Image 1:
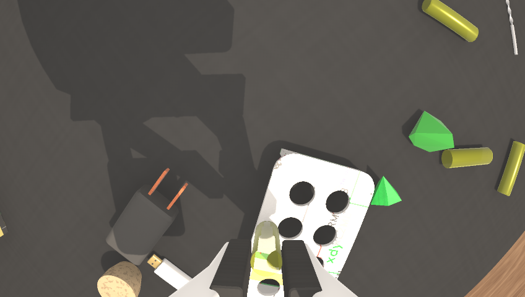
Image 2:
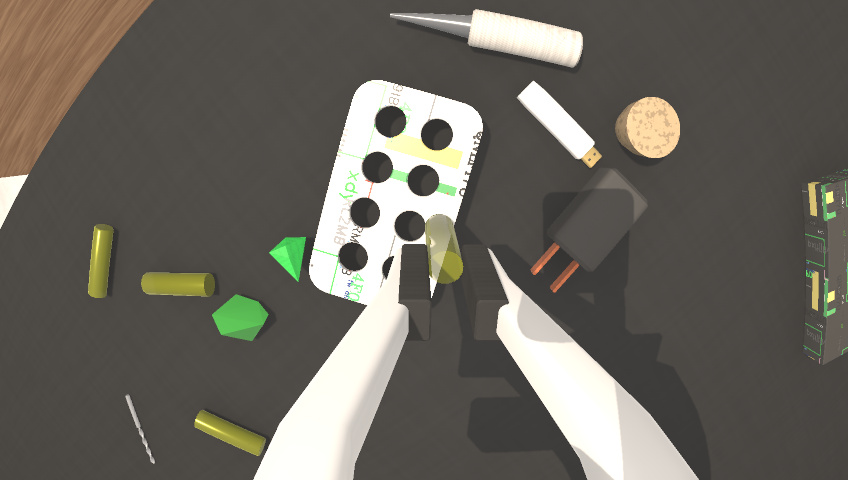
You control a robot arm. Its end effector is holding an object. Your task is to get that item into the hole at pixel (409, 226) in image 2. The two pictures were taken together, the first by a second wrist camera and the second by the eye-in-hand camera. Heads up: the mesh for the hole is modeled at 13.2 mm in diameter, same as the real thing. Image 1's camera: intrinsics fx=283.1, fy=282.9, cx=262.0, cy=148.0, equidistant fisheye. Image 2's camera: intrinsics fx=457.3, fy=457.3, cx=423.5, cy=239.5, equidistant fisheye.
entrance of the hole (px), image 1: (290, 229)
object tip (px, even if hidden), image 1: (267, 231)
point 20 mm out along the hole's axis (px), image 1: (296, 248)
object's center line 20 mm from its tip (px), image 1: (266, 244)
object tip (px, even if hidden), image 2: (439, 226)
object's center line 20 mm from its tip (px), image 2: (441, 244)
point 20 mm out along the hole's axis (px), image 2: (405, 235)
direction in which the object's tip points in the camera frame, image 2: [-0.02, -0.35, 0.94]
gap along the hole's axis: 1 mm
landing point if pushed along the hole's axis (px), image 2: (439, 226)
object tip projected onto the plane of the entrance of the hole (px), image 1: (266, 230)
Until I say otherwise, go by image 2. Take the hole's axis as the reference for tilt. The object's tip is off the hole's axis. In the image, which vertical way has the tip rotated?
Up
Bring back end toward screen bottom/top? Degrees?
Toward screen top, 10°
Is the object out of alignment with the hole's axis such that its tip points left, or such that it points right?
left
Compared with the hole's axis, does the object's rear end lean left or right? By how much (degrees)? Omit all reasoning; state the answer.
4 deg right
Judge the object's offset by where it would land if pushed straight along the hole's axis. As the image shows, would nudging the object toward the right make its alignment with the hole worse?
Yes
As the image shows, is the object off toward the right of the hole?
Yes
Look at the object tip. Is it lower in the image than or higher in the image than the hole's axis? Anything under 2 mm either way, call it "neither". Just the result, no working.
neither
